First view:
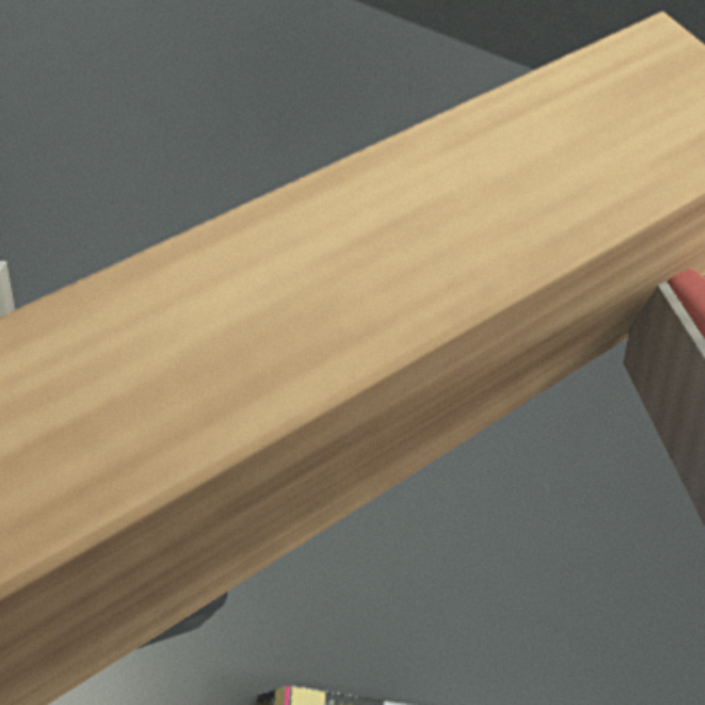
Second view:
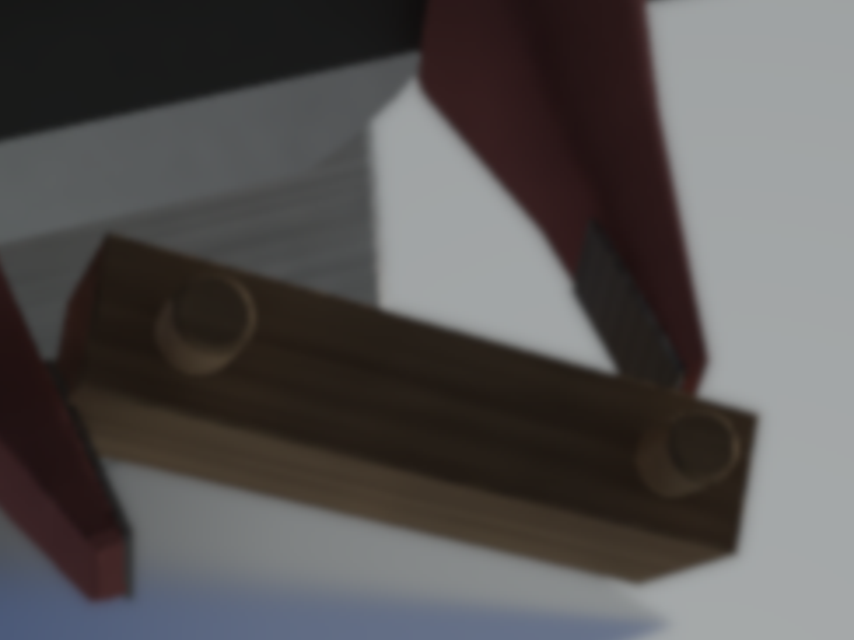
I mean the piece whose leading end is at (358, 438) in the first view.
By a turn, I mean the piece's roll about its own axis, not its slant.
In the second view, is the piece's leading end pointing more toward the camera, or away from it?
Toward

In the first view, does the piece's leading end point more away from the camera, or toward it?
Away

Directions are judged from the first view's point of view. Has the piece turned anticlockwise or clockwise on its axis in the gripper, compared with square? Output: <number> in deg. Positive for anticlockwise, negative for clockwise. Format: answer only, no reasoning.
+30

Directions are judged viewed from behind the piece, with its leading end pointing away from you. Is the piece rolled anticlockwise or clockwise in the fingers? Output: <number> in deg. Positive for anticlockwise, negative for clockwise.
+30

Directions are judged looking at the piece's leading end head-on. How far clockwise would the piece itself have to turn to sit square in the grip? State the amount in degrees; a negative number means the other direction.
-30
